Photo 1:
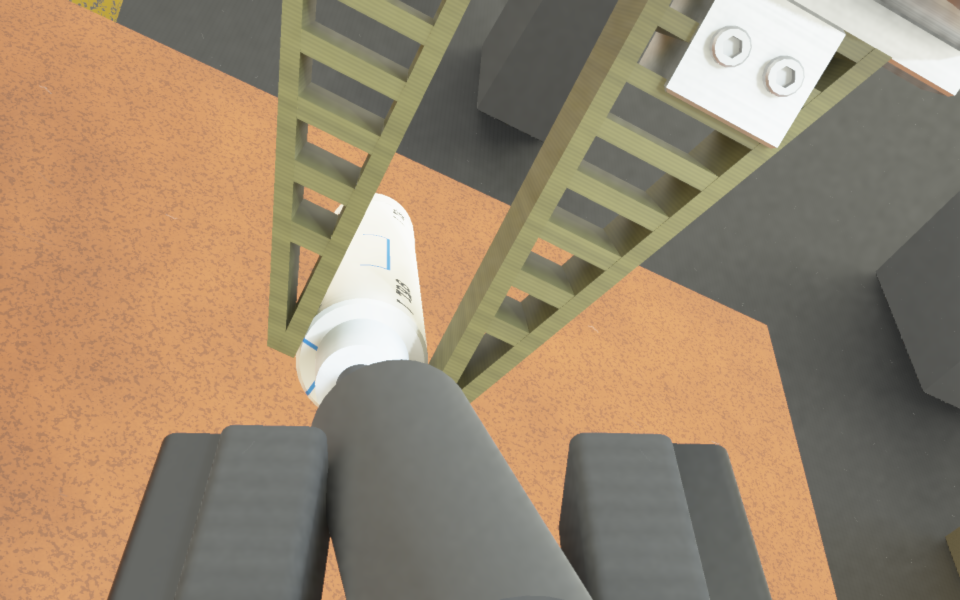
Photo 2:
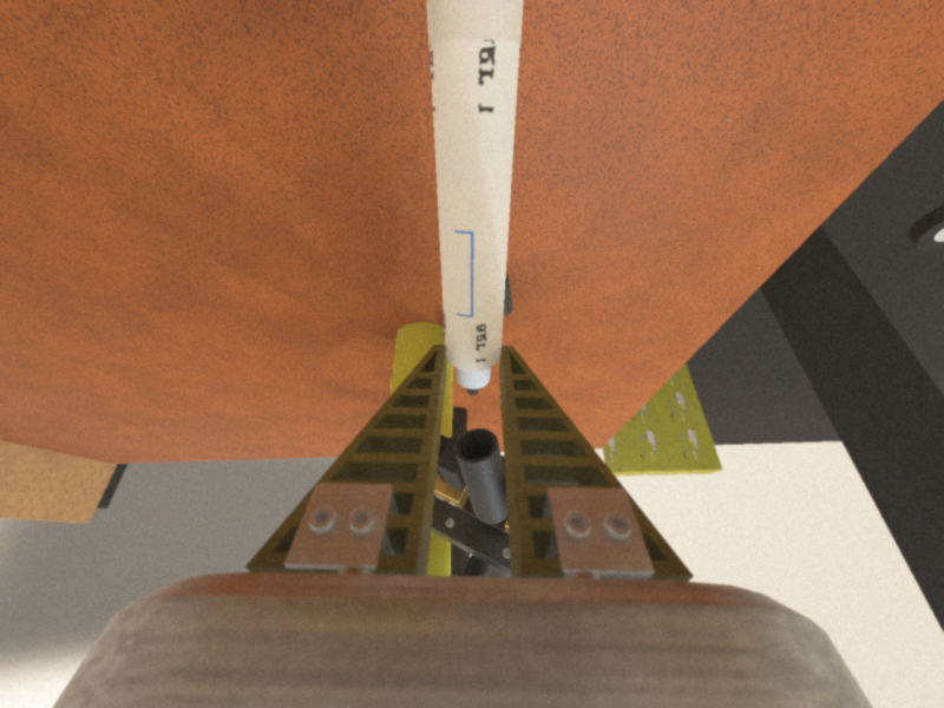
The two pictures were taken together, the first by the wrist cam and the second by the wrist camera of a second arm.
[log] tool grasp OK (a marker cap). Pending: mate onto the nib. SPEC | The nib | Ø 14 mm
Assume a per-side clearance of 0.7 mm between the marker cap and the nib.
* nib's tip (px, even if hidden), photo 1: (359, 406)
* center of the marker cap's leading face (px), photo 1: (392, 435)
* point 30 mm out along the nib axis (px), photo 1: (352, 511)
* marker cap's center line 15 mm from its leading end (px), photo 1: (421, 503)
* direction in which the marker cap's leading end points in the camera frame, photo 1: [-0.27, -0.33, 0.90]
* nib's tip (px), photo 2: (473, 391)
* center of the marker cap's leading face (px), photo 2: (476, 444)
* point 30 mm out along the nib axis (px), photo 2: (472, 443)
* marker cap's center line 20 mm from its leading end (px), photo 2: (484, 474)
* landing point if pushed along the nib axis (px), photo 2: (476, 403)
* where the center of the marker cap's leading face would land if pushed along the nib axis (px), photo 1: (391, 367)
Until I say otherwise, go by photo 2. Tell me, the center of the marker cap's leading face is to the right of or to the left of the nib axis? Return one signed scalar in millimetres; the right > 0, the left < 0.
1.4
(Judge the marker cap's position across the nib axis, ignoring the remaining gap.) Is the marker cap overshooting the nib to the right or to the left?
right
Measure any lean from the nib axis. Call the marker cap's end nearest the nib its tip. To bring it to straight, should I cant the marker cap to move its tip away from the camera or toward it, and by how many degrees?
Tip toward the camera, 2°
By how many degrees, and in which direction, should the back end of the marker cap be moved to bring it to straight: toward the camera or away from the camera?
2°, away from the camera
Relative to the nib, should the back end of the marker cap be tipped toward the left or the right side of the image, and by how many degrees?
Toward the left side, 11 degrees
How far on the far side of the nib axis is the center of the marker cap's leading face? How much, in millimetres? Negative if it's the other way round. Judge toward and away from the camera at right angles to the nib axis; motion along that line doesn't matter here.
-6.7
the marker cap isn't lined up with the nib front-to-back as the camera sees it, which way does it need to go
back, away from the camera
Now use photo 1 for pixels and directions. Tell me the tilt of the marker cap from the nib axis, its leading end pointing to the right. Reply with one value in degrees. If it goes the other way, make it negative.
-10
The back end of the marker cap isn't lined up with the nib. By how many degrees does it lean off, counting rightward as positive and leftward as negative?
+10°
